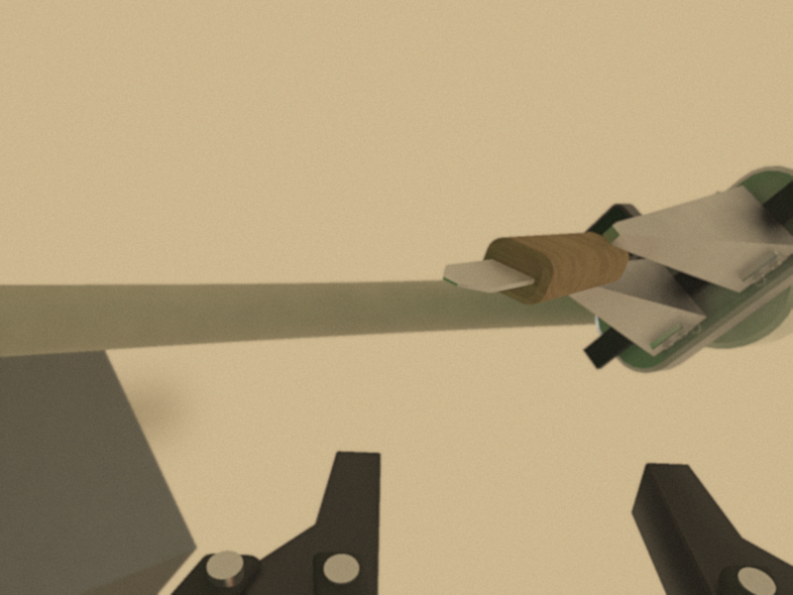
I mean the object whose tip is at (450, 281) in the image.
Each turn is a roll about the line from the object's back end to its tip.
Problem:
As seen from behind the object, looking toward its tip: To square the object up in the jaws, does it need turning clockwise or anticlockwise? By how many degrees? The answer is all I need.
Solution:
Anticlockwise, 26 degrees
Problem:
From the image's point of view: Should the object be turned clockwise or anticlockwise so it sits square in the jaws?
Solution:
Clockwise
